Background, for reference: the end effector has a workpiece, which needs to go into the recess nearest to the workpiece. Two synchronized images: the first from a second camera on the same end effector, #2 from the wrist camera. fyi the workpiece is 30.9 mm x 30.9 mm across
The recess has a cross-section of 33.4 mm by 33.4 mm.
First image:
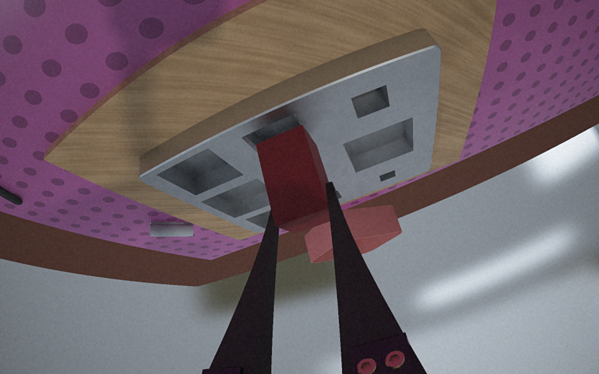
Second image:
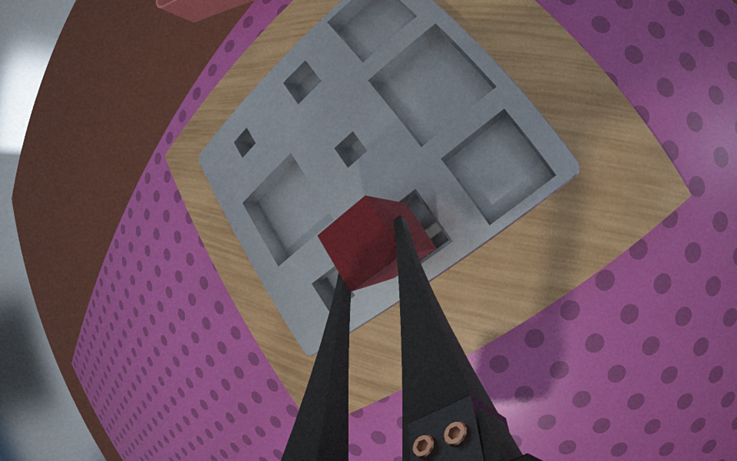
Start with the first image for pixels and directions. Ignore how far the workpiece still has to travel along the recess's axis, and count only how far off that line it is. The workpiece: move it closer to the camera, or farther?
Farther
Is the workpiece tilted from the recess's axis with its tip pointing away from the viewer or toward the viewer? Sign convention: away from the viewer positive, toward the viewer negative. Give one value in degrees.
-4
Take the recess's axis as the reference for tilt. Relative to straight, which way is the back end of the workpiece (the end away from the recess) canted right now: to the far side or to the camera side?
Far side
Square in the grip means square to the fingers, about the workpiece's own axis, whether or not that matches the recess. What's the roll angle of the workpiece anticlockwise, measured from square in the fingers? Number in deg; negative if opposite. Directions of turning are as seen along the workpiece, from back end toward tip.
0
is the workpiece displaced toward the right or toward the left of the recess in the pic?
toward the right
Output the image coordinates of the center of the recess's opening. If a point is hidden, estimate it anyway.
(279, 139)
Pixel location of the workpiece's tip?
(287, 144)
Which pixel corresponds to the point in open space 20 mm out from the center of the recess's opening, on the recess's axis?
(286, 165)
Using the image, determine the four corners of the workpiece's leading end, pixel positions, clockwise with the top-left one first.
(255, 144), (302, 124), (316, 144), (275, 161)
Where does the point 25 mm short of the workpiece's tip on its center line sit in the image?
(297, 179)
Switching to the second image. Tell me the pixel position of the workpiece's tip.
(400, 241)
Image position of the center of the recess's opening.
(409, 233)
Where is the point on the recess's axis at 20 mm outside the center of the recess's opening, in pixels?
(398, 235)
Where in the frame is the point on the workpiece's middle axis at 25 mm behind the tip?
(382, 242)
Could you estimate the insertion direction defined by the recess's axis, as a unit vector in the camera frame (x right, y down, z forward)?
[0.40, -0.06, 0.92]
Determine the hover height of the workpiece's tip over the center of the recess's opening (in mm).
7
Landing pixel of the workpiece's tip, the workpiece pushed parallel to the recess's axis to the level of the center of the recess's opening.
(404, 240)
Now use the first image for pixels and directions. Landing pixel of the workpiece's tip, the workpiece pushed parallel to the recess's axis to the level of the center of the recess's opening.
(285, 135)
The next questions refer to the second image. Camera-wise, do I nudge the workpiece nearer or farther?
nearer
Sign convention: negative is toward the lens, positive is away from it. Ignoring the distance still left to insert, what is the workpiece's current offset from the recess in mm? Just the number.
4
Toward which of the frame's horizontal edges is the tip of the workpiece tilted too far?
Toward the bottom edge
